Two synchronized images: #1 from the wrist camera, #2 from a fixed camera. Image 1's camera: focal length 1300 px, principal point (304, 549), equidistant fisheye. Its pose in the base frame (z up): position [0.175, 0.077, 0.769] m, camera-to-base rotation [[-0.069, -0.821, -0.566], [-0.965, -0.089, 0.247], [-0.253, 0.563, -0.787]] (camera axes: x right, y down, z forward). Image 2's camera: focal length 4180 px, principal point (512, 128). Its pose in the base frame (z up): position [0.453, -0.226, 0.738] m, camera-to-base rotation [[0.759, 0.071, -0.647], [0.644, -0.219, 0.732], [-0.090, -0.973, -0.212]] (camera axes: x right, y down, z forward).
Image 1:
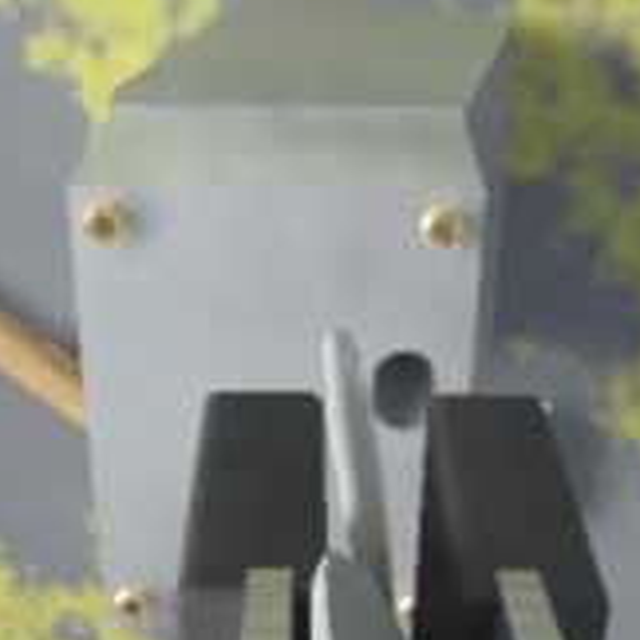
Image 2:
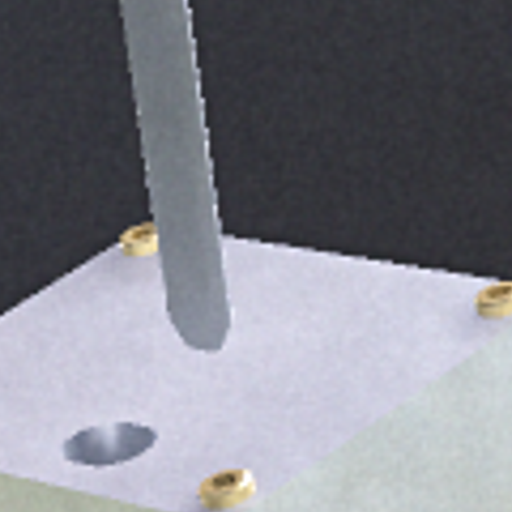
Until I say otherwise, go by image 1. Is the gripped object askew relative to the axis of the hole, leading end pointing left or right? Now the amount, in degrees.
2° left

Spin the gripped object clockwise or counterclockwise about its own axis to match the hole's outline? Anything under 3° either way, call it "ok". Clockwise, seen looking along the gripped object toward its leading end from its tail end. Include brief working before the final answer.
Across its leading end, its midline runs from (334, 353) to (351, 348)
Matched to the hole, that would run from (334, 350) to (352, 351)
So it's rolled about 20° counterclockwise
Answer: clockwise

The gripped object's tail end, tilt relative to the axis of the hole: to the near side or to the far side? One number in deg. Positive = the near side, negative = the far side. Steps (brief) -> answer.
If it were straight, the gripped object would be seen about 27° from end-on
It's seen about 13° from end-on
Its tail end leans 27 - 13 = 14° to the near side, so its leading end points to the far side
Answer: 14

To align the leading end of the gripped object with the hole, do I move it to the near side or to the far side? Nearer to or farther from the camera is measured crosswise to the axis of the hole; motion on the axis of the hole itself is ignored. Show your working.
Image 1: leading end at (343, 350), hole at (404, 391)
Image 2: leading end at (204, 344), hole at (108, 443)
Let g be the gap along the axis, d the offset away from image 1's camera, and s the offset to the right in image 1
s ≈ -8.7 mm
In image 1 it looks -6.6 mm out along the axis: 0.48 g + 0.87 d + 0.04 s = -6.6
In image 2 it looks 7.9 mm out along the axis: 0.91 g + 0.32 d - 0.25 s = 7.9
Solving: g = 10.9 mm, d = -13.2 mm
Answer: far side

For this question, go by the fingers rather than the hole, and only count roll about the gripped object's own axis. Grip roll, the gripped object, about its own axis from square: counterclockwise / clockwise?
counterclockwise

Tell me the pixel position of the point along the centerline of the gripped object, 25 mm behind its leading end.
(349, 394)

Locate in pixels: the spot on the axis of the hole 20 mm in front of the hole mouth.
(410, 459)

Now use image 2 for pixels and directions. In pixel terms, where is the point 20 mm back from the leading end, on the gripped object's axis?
(184, 209)

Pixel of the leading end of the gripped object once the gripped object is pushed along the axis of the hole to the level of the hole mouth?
(228, 419)

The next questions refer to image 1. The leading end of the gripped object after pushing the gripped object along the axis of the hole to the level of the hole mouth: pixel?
(342, 318)

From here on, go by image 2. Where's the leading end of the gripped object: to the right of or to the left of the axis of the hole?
right
